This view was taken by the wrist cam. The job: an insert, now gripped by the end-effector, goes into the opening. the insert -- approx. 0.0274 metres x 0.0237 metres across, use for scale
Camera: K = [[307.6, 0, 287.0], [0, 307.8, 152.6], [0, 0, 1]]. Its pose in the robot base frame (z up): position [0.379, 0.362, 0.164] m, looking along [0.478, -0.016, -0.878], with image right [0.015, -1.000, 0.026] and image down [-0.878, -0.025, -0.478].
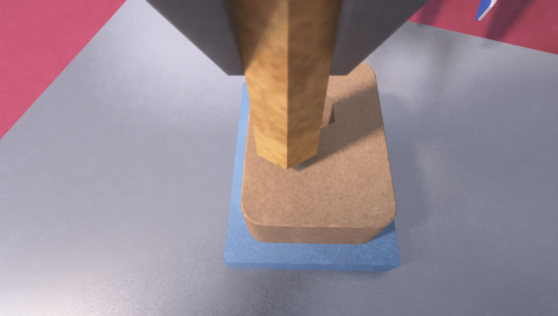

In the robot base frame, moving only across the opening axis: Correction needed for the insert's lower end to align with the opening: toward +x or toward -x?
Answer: +x
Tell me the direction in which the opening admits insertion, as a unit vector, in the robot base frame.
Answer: [0.00, 0.00, -1.00]
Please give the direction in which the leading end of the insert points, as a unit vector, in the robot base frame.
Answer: [-0.04, -0.02, -1.00]
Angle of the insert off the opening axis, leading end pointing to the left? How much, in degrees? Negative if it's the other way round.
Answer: -1
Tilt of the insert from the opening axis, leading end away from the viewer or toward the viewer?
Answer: Toward
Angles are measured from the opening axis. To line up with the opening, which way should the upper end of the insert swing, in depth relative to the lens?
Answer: Toward the lens
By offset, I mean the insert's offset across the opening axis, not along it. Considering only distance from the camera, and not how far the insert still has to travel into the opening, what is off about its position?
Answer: It is too close to the camera
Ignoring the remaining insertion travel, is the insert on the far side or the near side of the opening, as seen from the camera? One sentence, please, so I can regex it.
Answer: It is on the near side.
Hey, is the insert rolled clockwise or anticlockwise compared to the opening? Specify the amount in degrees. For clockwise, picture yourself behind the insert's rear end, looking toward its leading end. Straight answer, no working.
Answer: Anticlockwise, 1°
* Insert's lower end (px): (286, 140)
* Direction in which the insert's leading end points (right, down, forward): [-0.01, 0.51, 0.86]
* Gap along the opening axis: 6.4 mm
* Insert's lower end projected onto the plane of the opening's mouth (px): (286, 148)
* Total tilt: 3°
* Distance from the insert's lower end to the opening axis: 23.6 mm
